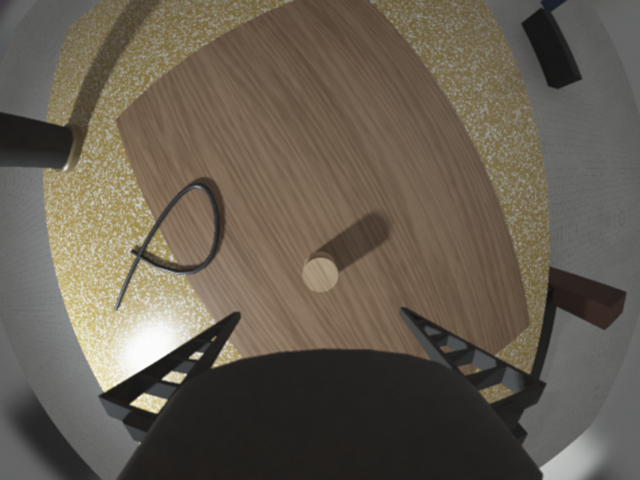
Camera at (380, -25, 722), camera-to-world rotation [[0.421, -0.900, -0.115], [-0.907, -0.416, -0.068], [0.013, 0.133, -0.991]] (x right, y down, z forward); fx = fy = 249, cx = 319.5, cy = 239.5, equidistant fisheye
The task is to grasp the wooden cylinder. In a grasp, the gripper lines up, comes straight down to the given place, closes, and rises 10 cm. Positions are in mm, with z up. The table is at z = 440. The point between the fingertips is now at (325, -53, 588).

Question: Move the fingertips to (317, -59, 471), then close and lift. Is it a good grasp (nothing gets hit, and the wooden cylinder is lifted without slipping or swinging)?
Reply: Yes.
